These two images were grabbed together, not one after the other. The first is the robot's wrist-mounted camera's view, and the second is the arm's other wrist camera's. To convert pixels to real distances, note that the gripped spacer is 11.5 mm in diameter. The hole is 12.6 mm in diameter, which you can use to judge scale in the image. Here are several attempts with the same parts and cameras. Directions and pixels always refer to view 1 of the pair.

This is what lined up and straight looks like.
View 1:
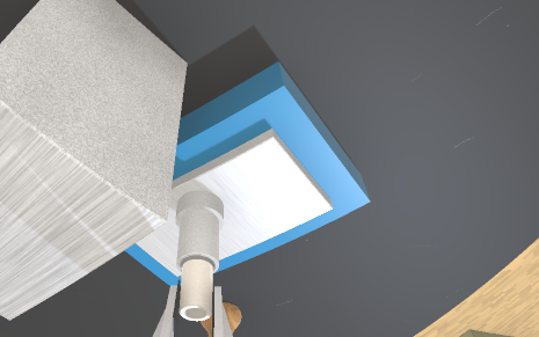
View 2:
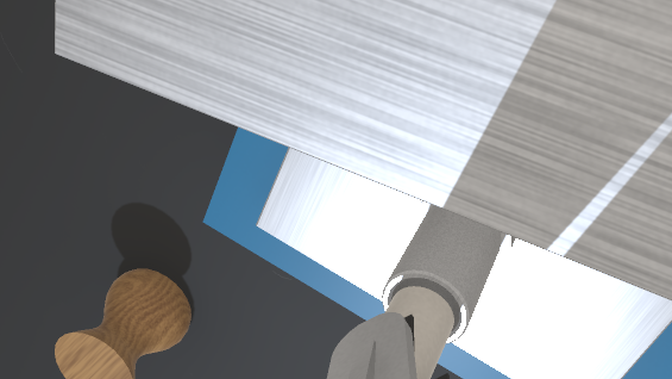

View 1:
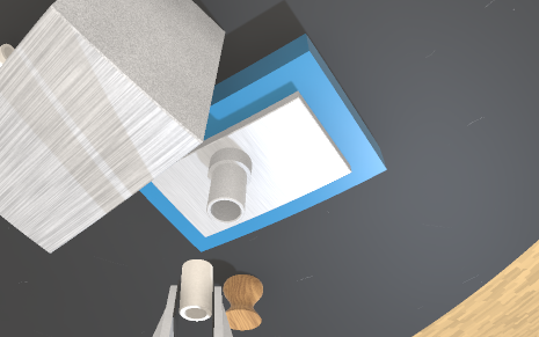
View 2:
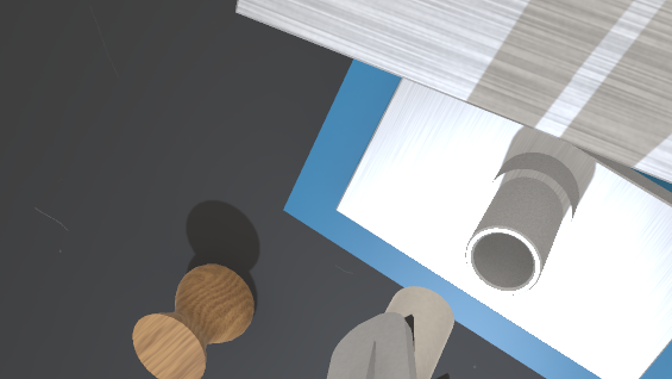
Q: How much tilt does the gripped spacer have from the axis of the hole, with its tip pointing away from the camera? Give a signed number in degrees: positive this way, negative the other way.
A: -1.6
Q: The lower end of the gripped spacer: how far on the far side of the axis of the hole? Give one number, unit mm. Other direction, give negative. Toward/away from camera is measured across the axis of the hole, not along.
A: 4.3
